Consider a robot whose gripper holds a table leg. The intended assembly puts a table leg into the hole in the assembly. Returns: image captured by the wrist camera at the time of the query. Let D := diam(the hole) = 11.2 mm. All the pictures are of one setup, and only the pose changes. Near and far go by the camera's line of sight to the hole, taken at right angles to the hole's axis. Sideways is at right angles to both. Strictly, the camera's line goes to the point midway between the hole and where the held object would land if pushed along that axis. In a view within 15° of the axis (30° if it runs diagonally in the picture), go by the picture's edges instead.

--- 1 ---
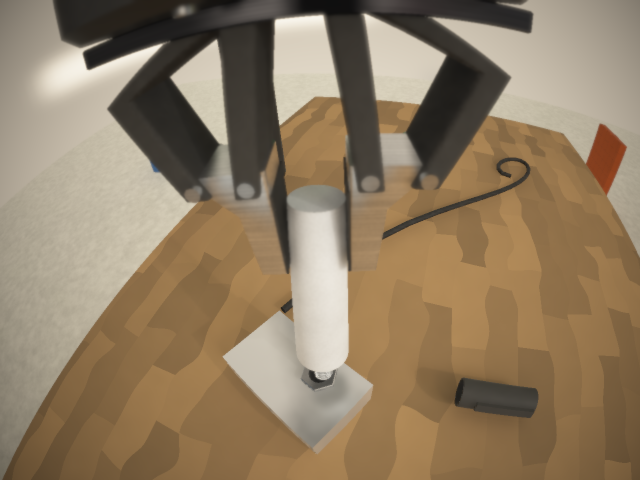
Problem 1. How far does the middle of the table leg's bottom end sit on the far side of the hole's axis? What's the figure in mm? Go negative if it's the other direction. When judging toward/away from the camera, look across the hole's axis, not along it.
-1
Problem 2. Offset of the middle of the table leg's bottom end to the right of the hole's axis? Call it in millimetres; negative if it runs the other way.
3
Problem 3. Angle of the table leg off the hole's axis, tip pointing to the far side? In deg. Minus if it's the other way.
-6
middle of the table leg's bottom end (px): (323, 372)
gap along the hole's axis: 2 mm

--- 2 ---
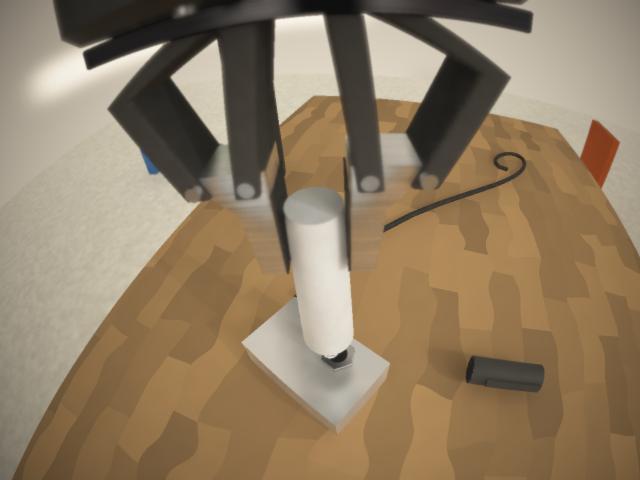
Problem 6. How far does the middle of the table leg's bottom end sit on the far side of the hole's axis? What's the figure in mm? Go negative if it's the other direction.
2
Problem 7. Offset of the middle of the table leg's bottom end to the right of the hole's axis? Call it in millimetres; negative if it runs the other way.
-4
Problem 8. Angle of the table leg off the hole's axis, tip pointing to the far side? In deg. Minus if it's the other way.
3
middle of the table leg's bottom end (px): (330, 350)
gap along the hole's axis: 2 mm

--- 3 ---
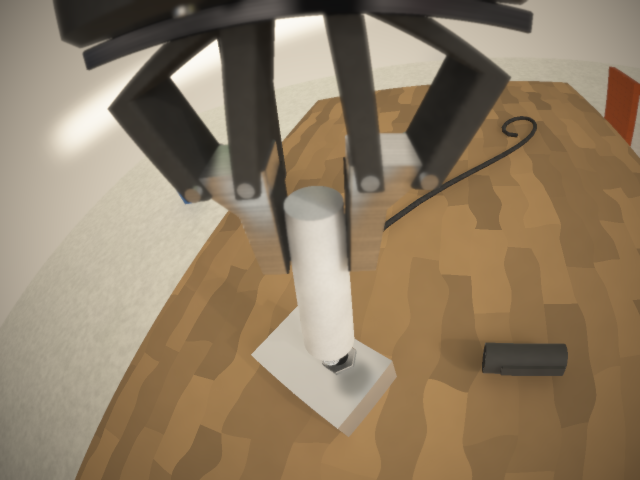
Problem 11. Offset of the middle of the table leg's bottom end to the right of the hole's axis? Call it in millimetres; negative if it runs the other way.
-4
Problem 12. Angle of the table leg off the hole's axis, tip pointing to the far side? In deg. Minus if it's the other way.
6
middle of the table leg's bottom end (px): (331, 357)
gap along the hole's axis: 3 mm

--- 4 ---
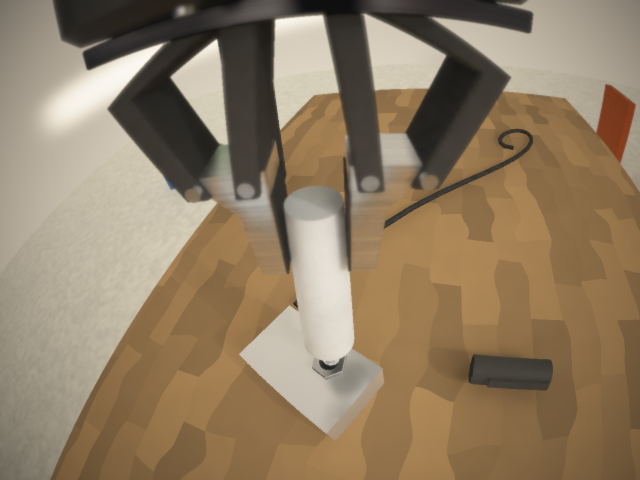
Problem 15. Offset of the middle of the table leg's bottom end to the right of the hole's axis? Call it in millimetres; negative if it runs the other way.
2
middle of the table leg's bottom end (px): (331, 357)
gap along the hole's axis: 3 mm

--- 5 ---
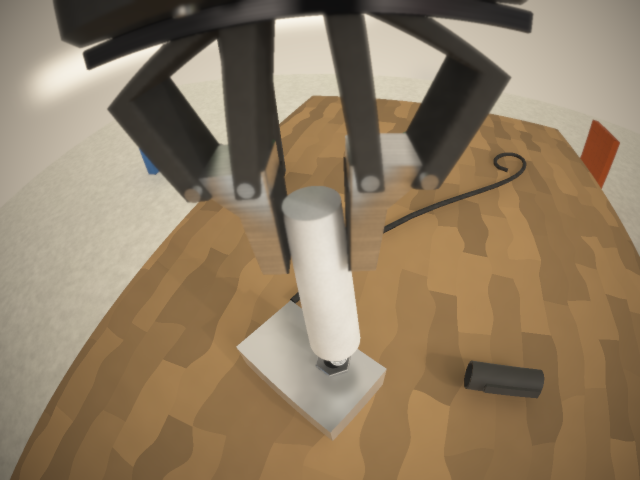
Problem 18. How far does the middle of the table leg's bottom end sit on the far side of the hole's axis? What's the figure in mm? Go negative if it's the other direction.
0
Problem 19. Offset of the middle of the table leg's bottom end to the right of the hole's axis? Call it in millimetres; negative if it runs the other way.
3
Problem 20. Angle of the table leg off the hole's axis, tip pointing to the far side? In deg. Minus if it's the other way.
0
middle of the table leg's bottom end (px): (338, 358)
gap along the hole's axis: 1 mm
